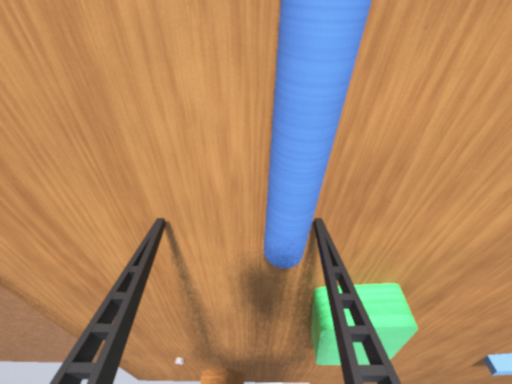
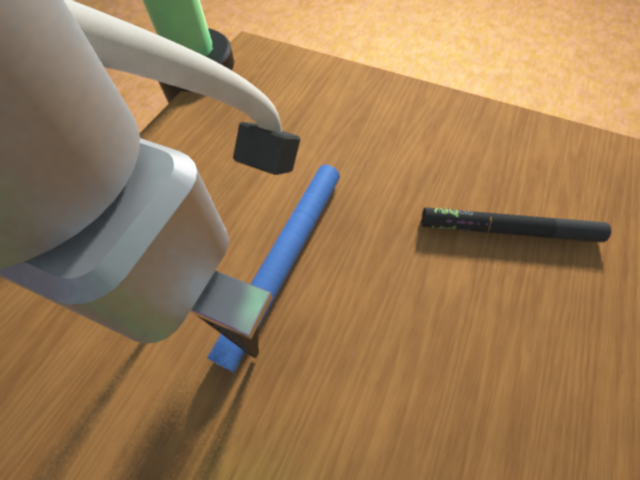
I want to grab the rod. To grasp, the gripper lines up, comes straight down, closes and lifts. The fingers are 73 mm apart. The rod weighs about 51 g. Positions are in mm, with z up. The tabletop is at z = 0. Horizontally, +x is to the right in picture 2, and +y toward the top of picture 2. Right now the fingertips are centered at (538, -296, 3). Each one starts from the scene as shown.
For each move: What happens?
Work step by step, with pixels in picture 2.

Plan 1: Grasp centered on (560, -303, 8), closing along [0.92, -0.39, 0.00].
Open fingertips: (190, 322) and (283, 364)
Their height above the table: 8 mm
Way in: clear.
The fingers overlap it by 12 mm from their tips.
Width at the pads: 19 mm
Once gripped, the pads press on it head-on.
Weight: about 51 g
Center of mass: (282, 255), 71 mm horizontally from the middle of where it's gripped
The pads can hold that.
Answer: It's held firmly, and lifts cleanly.

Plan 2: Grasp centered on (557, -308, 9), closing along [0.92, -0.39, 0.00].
Open fingertips: (183, 328) and (278, 371)
Their height above the table: 9 mm
Way in: clear.
The fingers overlap it by 11 mm from their tips.
Width at the pads: 19 mm
Once gripped, the pads press on it head-on.
Weight: about 51 g
Center of mass: (282, 255), 77 mm horizontally from the middle of where it's gripped
The pads can hold that.
Answer: It's held firmly, and lifts cleanly.

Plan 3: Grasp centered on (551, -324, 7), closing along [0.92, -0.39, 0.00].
Open fingertips: (171, 352) and (268, 398)
Their height above the table: 7 mm
Way in: clear.
Between the pads: nothing. They close 3 mm to the side of it.
Answer: The fingers miss it, and close on air.
